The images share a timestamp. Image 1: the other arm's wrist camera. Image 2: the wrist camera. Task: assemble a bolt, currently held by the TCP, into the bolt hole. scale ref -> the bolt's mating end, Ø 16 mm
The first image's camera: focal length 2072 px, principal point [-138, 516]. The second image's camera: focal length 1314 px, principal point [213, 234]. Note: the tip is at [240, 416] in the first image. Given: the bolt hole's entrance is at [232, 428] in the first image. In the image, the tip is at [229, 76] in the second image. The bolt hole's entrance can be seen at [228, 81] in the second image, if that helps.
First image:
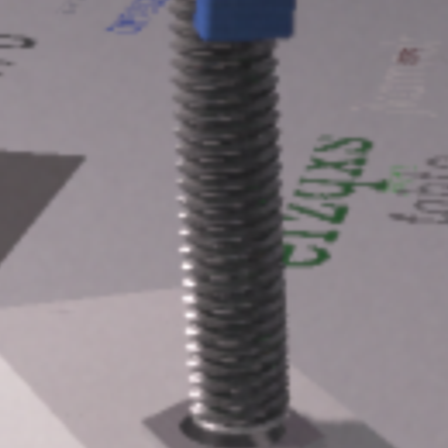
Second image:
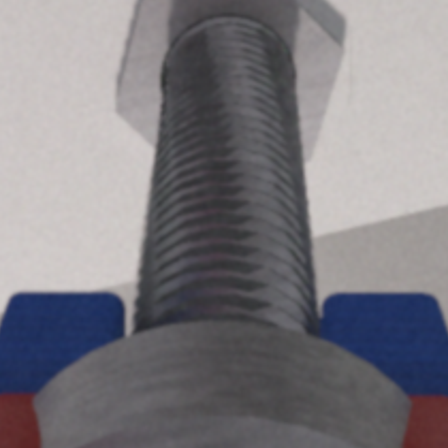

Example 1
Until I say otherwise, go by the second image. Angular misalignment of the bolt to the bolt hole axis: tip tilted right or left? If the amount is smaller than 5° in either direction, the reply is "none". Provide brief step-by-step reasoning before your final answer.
Tip at [229, 76]
50 mm back along its center line: [225, 288]
If it were straight, that would be at [231, 237]
The difference has a component of 5.6 px left
At about 11.65 px/mm, that's 5.6 / 11.65 = 0.5 mm
Its tail end leans asin(0.5 / 50) = 1° that way, so its tip points right
=> none
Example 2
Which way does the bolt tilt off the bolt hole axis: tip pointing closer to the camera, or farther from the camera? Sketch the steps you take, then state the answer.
If it were straight, the bolt would be seen about 16° from end-on
It's seen about 21° from end-on
Its tail end leans 21 - 16 = 5° farther from the camera, so its tip points closer to the camera
=> Closer
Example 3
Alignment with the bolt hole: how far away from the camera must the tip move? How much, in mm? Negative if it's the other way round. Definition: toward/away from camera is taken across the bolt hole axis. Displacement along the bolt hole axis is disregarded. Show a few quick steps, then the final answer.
The second image: tip at [229, 76], bolt hole at [228, 81]
The first image: tip at [240, 416], bolt hole at [232, 428]
Let g be the gap along the axis, d the offset away from the second image's camera, and s the offset to the right in the second image
s ≈ 0.1 mm
In the second image it looks -0.6 mm out along the axis: 0.28 g + 0.96 d = -0.6
In the first image it looks 1.9 mm out along the axis: 0.92 g - 0.08 d - 0.39 s = 1.9
Solving: g = 2.0 mm, d = -1.2 mm
=> 1.2
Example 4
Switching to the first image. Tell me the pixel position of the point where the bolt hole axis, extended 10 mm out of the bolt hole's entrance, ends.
[235, 369]
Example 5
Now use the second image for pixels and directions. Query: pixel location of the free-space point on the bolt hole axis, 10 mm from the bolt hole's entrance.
[228, 105]
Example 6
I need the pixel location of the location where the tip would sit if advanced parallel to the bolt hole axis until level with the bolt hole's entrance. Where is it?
[229, 72]
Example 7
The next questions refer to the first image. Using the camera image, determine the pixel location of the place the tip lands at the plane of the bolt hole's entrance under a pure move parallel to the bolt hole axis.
[240, 428]
